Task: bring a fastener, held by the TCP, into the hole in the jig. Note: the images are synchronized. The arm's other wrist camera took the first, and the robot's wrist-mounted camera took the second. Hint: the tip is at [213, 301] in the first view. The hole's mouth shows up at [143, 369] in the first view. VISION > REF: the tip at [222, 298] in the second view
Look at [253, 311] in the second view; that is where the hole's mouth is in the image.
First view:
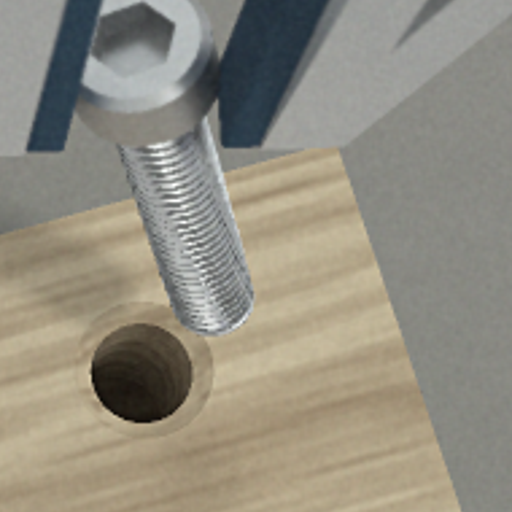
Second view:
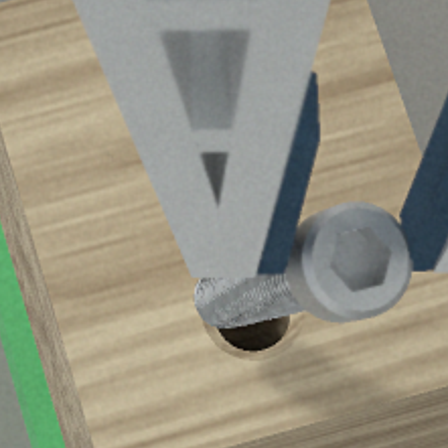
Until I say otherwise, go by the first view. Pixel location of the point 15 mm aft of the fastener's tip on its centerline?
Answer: [176, 181]
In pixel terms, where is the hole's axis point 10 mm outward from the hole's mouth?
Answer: [162, 335]
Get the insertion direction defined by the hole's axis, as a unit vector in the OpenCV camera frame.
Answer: [0.00, 0.23, 0.97]
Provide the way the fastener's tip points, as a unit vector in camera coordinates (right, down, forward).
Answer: [0.26, 0.44, 0.86]
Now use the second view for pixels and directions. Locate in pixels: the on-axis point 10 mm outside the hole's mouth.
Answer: [261, 271]
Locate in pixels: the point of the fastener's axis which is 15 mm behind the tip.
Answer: [285, 280]
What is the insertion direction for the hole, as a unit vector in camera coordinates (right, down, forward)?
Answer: [0.01, 0.29, 0.96]
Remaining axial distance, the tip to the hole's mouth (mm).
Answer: 9.6 mm
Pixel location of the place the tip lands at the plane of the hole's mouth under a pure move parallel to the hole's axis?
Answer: [216, 335]
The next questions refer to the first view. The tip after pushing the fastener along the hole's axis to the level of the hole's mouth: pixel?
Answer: [192, 335]
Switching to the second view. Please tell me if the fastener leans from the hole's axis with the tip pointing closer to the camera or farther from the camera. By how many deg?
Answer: 10.8° farther
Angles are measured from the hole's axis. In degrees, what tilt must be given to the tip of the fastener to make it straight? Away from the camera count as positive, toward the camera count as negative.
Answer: -10.8°
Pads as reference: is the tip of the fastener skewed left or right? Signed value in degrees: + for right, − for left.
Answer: -14.3
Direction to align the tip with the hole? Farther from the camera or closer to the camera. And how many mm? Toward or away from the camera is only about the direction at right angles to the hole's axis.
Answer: 2.7 mm farther
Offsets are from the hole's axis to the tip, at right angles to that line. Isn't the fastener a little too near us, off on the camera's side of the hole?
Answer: Yes
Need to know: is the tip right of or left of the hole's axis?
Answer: left
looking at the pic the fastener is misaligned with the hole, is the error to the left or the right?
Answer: to the left
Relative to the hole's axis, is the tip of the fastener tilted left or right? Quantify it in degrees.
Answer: 16.9° left
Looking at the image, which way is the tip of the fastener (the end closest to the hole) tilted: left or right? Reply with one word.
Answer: left
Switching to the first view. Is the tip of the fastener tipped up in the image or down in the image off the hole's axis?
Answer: down
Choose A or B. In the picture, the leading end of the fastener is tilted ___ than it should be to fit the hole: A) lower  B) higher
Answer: A
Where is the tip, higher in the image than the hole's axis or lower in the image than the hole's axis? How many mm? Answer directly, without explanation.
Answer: 2.1 mm higher
